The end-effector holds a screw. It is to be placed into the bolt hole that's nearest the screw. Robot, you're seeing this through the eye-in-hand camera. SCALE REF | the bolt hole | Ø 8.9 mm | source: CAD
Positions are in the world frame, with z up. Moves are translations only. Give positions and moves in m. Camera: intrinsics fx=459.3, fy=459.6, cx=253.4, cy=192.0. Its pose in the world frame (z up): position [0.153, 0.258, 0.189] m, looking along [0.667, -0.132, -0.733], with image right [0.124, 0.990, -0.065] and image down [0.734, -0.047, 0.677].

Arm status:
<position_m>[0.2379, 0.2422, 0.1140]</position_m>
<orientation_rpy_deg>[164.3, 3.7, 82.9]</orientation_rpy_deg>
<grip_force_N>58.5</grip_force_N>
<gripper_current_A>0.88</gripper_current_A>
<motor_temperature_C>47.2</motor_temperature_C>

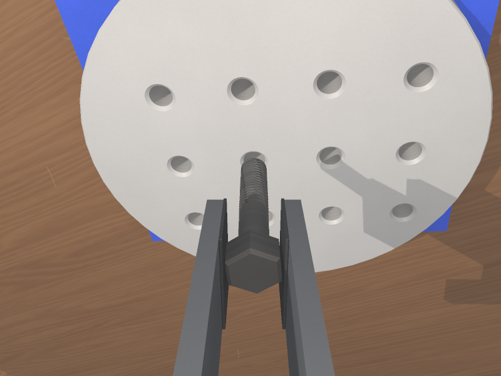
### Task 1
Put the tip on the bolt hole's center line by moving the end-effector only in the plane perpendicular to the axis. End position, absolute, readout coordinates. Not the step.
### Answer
[0.2340, 0.2361, 0.1140]
